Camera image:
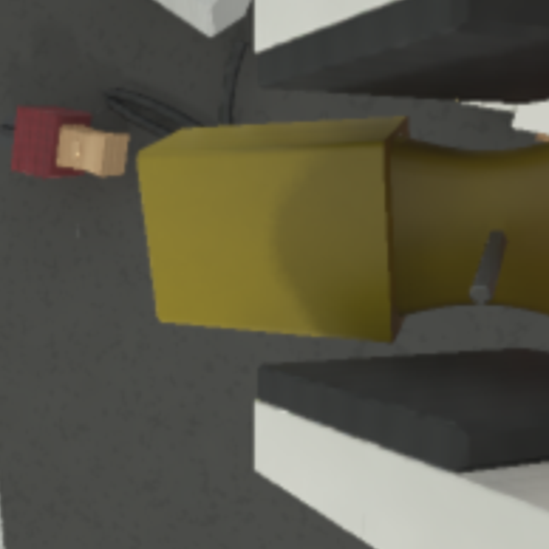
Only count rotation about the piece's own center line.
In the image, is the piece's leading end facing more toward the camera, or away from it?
away
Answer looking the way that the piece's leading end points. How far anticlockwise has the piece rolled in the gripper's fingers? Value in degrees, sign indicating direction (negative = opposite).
+18
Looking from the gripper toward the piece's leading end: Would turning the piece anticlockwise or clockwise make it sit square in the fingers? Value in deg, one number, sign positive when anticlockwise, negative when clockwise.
-18
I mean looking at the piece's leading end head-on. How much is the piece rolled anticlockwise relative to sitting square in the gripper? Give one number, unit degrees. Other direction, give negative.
-18
